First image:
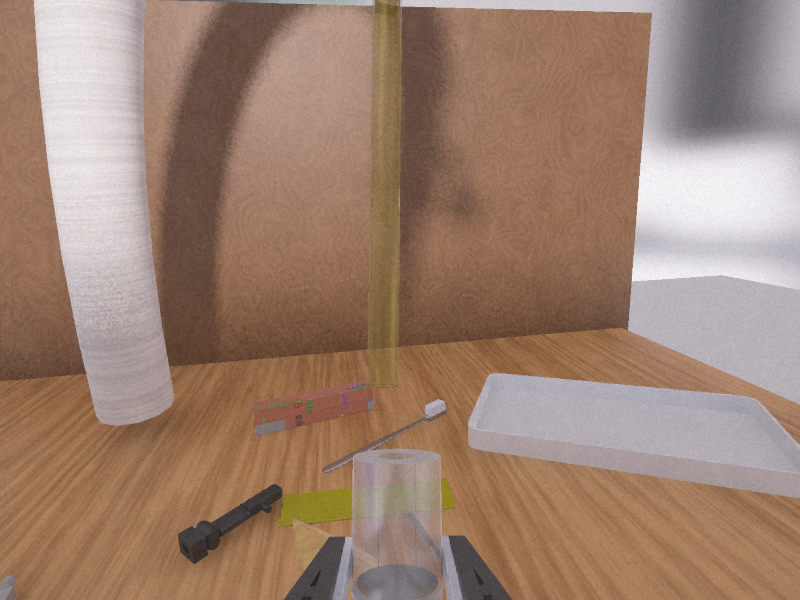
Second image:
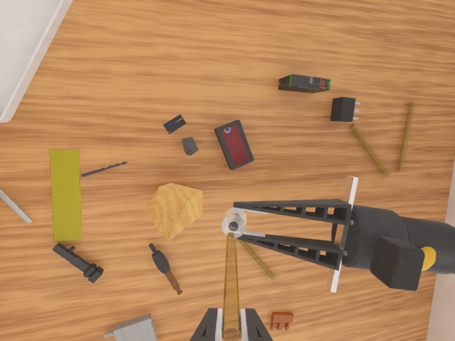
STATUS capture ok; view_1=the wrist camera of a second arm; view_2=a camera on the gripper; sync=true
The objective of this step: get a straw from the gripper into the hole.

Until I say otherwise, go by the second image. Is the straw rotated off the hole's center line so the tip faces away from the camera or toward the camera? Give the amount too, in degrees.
1° away
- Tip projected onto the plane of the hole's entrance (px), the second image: (232, 230)
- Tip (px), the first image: (382, 385)
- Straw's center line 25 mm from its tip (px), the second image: (231, 246)
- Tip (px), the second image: (231, 236)
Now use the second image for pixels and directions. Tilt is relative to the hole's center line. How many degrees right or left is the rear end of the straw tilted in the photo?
5° right.
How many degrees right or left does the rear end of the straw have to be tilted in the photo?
5° left.
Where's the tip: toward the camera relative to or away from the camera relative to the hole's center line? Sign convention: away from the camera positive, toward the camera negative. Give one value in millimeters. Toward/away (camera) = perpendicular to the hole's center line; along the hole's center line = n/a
+4
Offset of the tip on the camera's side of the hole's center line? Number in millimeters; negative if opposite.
-4
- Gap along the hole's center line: 18 mm
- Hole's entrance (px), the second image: (233, 226)
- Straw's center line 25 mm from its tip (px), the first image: (383, 294)
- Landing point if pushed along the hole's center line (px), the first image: (382, 456)
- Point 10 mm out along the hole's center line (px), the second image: (232, 229)
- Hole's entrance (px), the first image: (396, 455)
